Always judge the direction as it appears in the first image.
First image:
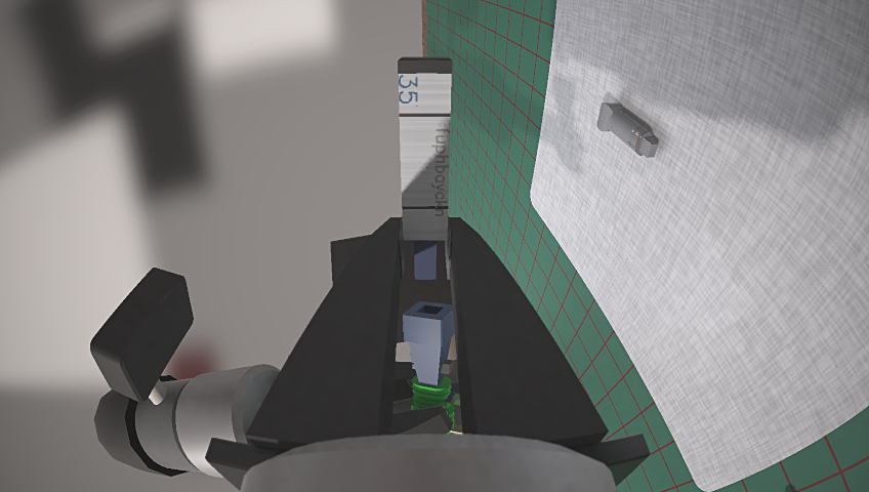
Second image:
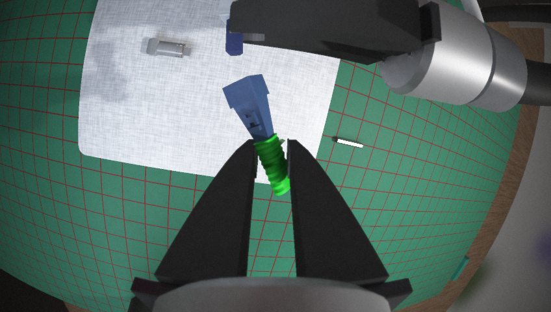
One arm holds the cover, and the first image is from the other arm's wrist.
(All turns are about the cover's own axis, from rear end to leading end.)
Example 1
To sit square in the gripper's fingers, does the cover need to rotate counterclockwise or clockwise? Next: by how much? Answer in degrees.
23° counterclockwise

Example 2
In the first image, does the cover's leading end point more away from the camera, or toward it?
toward
